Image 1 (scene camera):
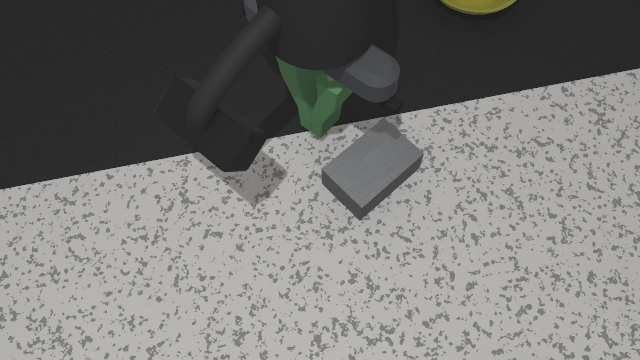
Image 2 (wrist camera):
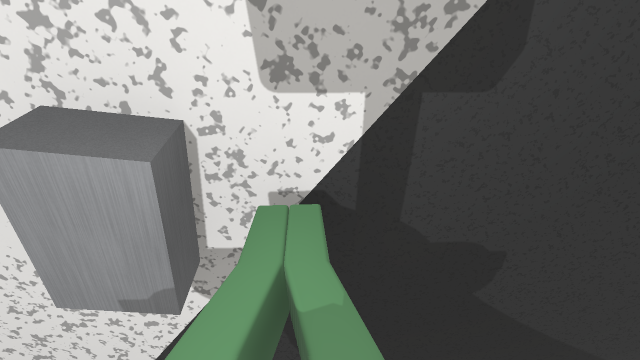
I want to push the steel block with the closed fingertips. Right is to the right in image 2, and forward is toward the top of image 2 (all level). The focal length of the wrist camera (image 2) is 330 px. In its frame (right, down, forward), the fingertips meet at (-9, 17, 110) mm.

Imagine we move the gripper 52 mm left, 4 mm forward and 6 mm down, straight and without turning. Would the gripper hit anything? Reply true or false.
true

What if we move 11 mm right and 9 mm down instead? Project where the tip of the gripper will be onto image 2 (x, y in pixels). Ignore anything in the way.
(323, 215)

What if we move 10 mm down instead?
(293, 213)
